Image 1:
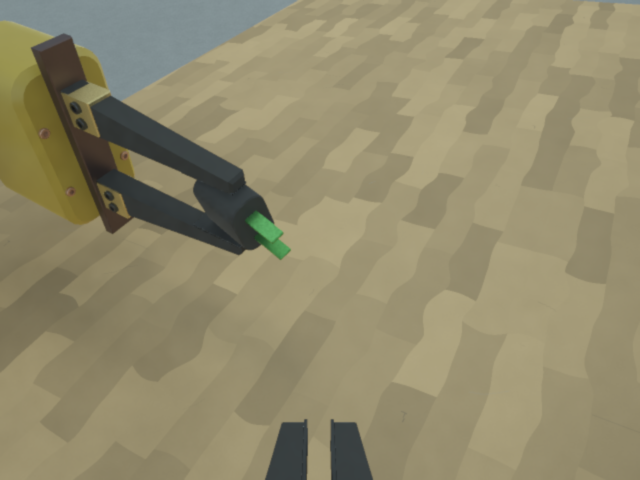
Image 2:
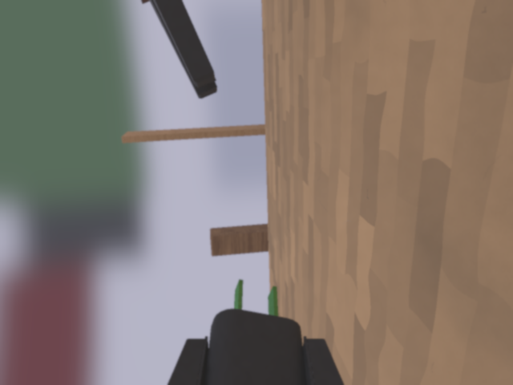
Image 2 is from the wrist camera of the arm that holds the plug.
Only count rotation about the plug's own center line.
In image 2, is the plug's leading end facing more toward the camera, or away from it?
away
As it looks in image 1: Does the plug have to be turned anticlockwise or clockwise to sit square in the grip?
clockwise
